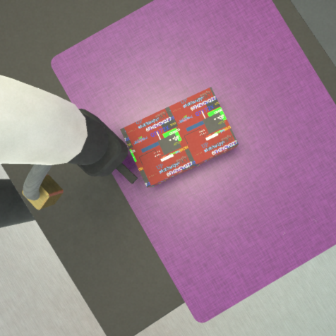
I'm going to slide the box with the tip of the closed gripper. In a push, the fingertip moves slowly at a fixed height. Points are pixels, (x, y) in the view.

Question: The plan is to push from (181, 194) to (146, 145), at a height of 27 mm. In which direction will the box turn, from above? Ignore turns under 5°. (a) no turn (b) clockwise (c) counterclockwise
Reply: b
